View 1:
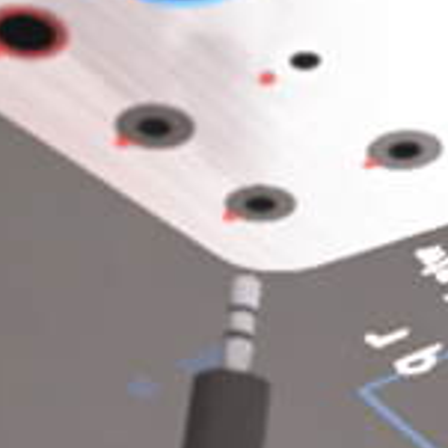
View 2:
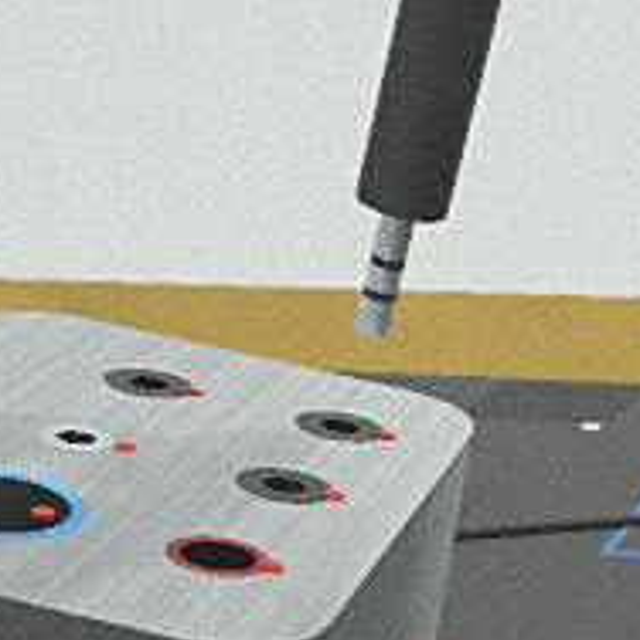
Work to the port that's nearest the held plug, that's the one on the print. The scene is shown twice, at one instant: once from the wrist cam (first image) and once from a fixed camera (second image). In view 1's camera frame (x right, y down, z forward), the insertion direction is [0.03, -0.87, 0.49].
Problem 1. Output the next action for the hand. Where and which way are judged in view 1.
Swing the held plug's rear end 6 degrees right, pivoting on its tip. Move the held plug 2 mm right and 1 mm closer to the camera. Then guide it straight in.

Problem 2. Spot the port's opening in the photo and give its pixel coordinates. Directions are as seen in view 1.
[260, 204]

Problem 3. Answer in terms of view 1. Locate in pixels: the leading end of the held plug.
[247, 280]

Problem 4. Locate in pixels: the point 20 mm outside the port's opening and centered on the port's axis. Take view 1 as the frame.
[259, 348]

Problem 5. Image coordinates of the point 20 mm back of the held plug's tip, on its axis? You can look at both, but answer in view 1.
[225, 432]

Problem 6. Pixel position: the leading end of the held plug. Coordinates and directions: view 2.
[370, 334]

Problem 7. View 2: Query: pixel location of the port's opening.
[340, 426]

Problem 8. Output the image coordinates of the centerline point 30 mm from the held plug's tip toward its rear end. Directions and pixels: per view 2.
[439, 48]

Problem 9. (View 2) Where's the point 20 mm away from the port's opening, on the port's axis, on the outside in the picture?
[369, 239]

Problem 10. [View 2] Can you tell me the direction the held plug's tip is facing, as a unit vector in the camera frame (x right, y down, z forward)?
[-0.25, 0.87, 0.42]

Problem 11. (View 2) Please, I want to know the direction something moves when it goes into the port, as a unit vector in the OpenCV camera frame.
[-0.17, 0.92, 0.36]

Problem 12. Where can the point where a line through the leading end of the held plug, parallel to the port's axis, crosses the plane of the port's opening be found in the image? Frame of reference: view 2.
[354, 431]

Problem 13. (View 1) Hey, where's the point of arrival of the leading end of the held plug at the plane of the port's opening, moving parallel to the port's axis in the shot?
[248, 206]
